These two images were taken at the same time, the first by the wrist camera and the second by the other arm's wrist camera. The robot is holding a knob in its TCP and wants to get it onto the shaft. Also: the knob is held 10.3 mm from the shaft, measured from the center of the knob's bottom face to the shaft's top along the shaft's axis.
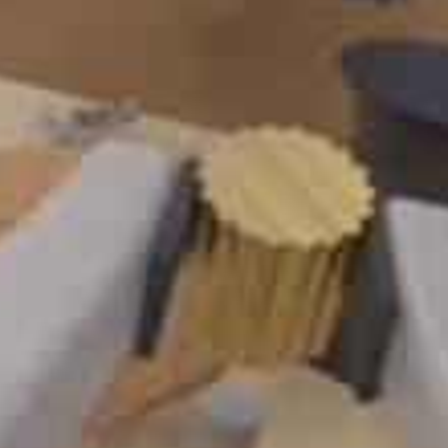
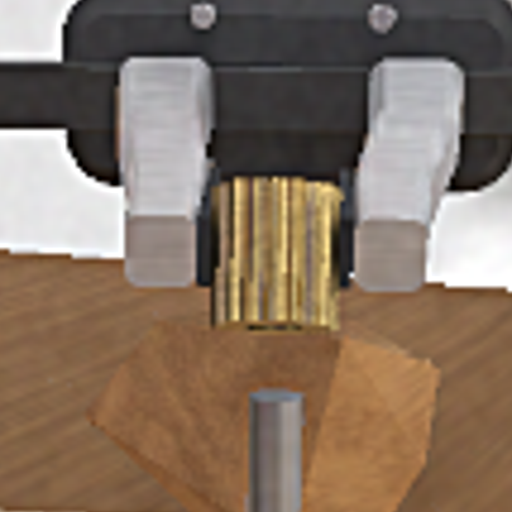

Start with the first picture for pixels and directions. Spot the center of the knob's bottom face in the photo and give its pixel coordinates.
[255, 309]
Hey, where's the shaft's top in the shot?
[231, 404]
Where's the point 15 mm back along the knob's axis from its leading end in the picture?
[279, 210]
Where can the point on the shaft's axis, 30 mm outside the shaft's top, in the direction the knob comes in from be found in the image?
[285, 159]
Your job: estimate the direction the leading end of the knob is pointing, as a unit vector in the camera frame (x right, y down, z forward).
[-0.15, 0.71, 0.69]
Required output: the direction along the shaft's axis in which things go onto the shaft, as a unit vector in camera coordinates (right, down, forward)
[-0.18, 0.87, 0.45]
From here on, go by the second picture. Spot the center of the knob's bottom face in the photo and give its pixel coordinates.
[274, 327]
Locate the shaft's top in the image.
[276, 395]
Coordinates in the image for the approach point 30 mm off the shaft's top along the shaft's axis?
[281, 178]
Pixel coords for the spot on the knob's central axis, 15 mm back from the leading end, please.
[276, 217]
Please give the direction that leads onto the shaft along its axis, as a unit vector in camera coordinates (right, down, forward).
[-0.02, 0.94, 0.33]
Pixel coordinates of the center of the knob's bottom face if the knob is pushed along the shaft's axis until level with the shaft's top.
[272, 401]
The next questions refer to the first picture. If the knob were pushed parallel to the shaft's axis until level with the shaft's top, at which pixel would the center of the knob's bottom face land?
[238, 386]
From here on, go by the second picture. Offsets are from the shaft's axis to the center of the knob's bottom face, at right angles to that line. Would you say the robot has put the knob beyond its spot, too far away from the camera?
No
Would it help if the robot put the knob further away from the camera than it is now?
Yes
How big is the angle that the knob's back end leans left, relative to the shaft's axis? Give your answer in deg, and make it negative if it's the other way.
0
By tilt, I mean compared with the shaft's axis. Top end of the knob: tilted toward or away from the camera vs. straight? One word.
away
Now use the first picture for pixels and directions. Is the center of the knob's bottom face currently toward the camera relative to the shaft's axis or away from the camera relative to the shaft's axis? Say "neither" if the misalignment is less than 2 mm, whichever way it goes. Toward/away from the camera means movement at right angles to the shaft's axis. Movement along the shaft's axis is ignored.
Away
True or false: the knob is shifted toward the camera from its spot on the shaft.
False
